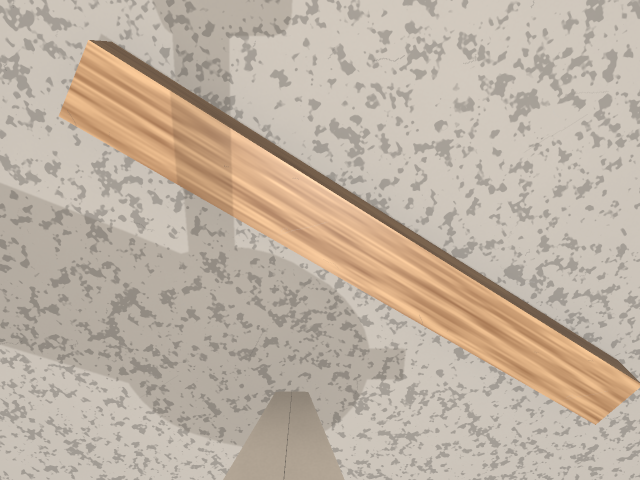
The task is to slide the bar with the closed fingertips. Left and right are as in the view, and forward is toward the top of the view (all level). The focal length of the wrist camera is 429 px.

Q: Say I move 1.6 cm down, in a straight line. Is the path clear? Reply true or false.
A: false
